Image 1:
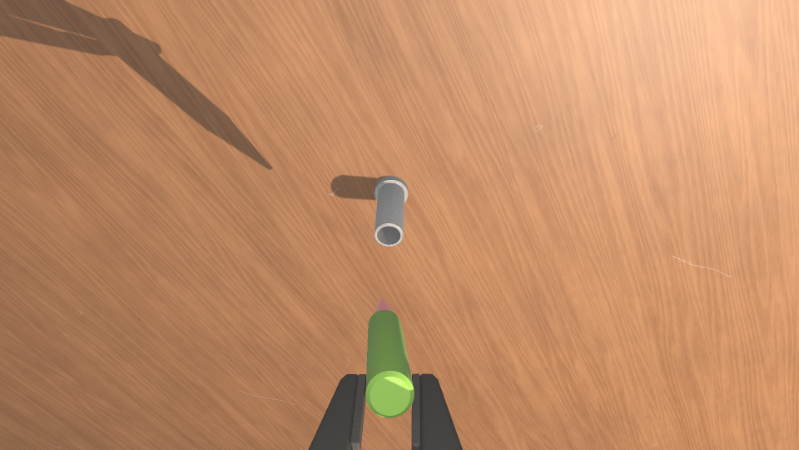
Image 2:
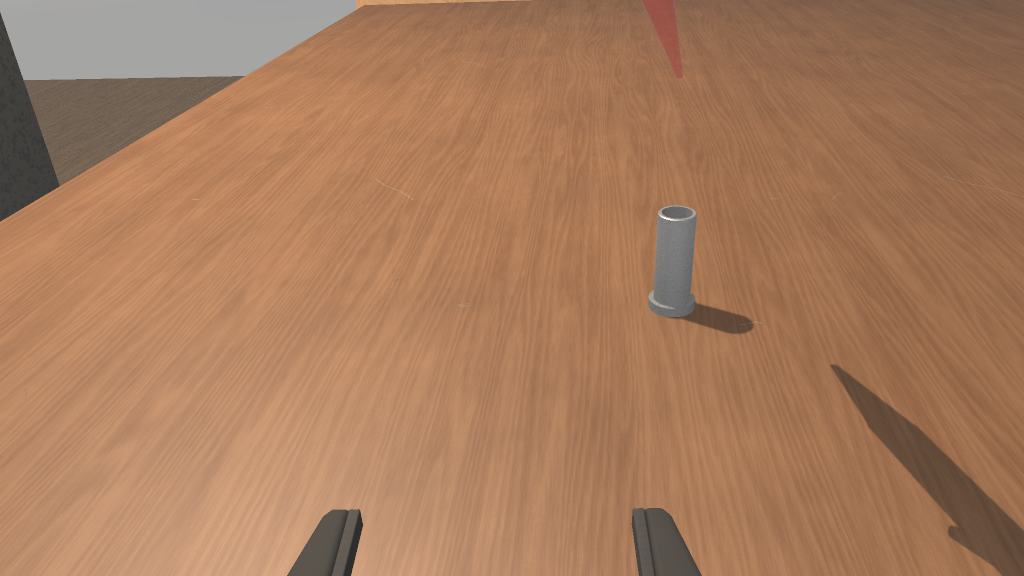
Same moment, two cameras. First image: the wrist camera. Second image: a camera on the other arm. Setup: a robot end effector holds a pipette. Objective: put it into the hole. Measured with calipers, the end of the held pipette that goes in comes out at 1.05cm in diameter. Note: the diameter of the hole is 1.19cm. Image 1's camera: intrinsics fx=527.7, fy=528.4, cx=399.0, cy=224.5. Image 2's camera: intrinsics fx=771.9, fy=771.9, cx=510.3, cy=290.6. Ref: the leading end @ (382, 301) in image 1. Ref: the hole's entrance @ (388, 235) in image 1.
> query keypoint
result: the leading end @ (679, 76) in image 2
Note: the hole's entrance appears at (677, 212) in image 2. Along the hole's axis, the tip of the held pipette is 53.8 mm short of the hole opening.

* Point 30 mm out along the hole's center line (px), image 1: (386, 276)
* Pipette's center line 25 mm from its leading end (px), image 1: (383, 316)
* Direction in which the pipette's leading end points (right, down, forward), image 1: [-0.05, -0.08, 1.00]
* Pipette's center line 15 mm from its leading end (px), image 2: (670, 43)
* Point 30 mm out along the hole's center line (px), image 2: (682, 137)
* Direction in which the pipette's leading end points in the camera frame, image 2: [0.38, 0.52, 0.76]
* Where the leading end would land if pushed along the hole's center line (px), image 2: (671, 219)
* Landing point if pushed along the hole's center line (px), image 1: (387, 223)
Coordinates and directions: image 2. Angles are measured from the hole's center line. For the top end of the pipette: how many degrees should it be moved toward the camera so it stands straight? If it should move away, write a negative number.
-29.7°
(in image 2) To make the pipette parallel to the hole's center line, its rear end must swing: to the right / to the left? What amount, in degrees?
14.3° right
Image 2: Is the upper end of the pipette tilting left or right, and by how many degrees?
Left, 14.3 degrees
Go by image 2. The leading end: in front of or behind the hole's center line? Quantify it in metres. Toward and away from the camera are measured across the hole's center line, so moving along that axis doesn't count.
0.0072 m in front
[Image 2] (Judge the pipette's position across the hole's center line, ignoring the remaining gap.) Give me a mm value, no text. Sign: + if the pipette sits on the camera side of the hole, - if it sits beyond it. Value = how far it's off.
7.2
